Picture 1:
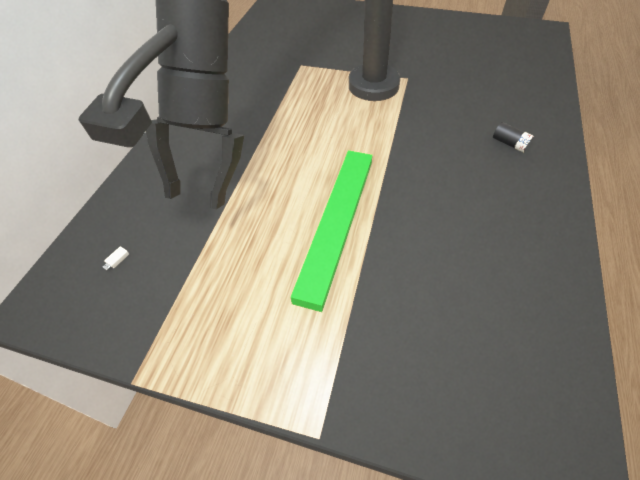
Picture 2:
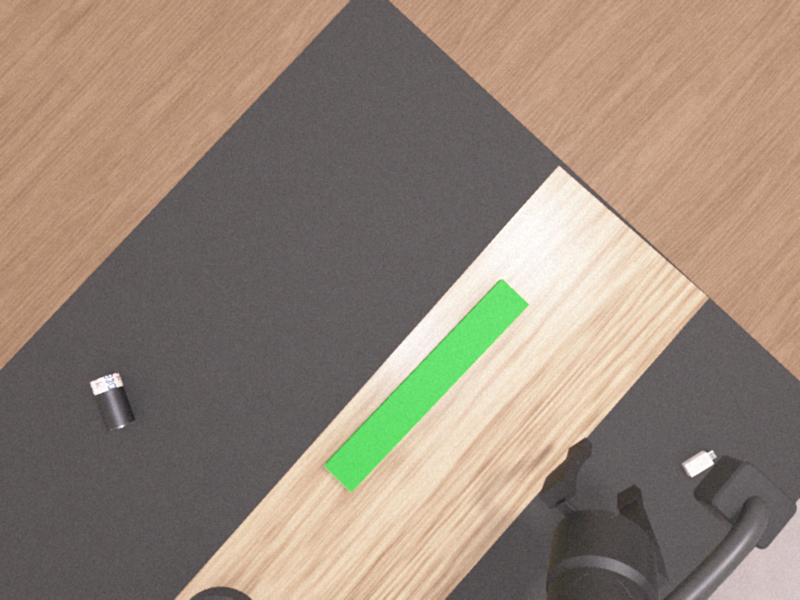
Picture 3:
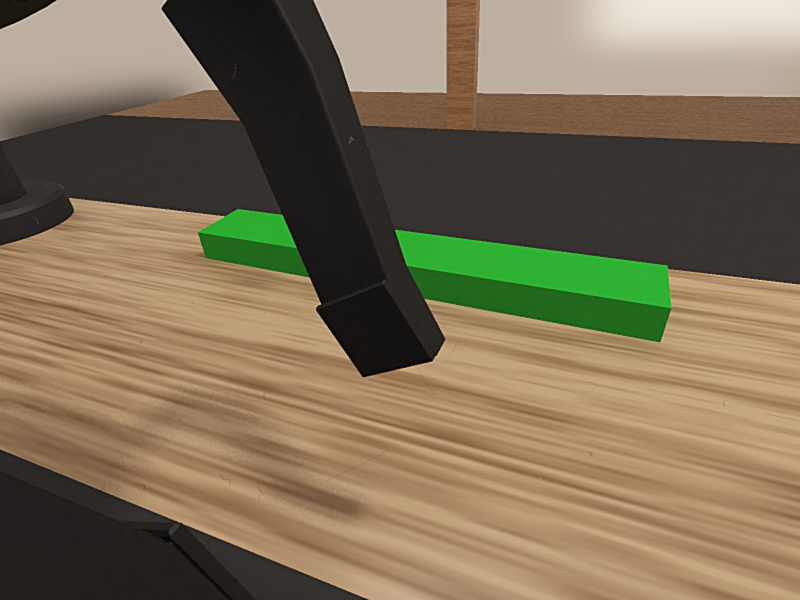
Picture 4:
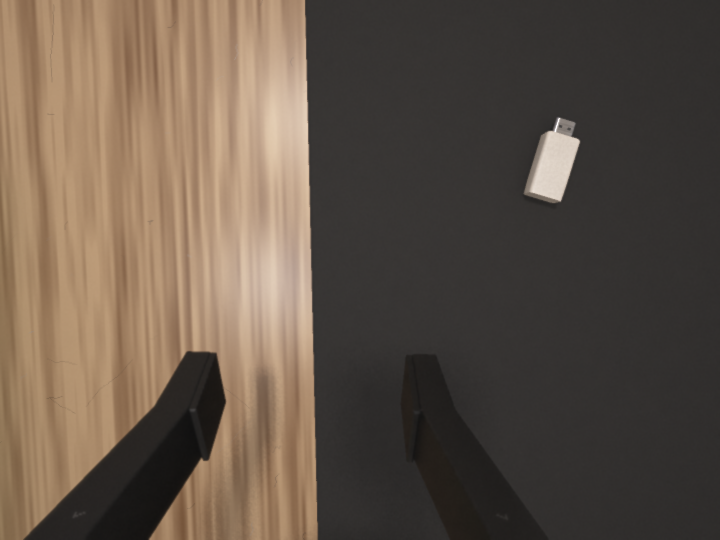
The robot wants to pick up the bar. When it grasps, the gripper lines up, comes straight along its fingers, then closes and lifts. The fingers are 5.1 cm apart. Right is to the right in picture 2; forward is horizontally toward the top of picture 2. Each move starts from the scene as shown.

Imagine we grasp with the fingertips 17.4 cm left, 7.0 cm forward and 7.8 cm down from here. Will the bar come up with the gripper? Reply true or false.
false

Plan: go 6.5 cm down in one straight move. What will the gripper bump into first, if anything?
The table

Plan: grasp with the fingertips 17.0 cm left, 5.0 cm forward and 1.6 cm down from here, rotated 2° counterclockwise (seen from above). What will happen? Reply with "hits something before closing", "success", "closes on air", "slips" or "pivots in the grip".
closes on air
